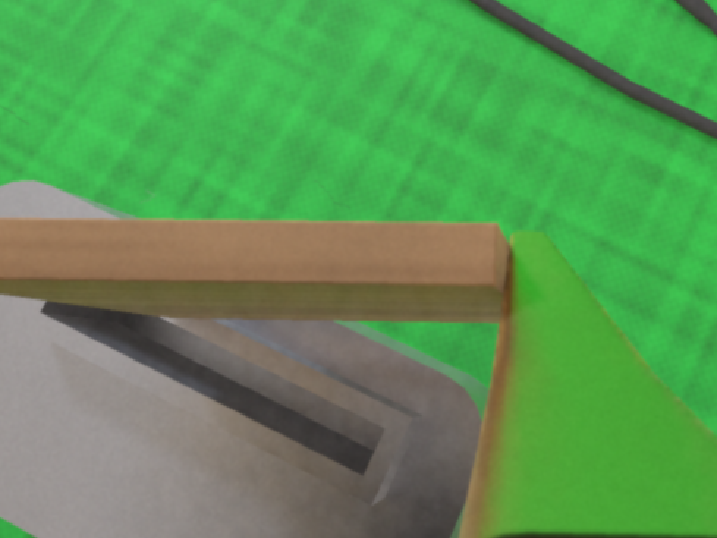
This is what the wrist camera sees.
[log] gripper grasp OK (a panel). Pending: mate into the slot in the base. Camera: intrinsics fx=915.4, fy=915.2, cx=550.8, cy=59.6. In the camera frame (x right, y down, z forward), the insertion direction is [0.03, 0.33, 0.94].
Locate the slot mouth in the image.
(208, 368)

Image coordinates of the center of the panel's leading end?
(352, 302)

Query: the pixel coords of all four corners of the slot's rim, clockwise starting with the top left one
(65, 270), (385, 428), (363, 476), (39, 312)

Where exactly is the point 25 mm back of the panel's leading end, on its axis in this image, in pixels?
(310, 289)

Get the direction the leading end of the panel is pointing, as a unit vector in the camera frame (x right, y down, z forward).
[0.03, 0.32, 0.95]

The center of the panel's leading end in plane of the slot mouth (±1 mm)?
Yes

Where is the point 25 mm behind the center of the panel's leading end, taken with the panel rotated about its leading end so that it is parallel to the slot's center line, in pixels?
(311, 288)

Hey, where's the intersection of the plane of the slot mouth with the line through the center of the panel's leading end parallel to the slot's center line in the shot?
(352, 302)

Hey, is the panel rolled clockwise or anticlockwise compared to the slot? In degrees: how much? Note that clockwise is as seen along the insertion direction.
23° anticlockwise

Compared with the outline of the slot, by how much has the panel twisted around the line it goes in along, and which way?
Anticlockwise, 23°.

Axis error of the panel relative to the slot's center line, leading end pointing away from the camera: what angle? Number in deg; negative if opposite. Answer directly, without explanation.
0

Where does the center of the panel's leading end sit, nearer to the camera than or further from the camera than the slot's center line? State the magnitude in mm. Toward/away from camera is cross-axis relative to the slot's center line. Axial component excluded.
21.6 mm nearer

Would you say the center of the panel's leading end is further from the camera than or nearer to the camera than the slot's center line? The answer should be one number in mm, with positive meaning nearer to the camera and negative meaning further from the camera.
21.6

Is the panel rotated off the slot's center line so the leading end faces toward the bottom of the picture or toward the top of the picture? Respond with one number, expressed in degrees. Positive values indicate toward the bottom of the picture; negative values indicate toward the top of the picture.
0

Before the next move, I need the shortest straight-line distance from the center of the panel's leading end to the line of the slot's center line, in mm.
25.6
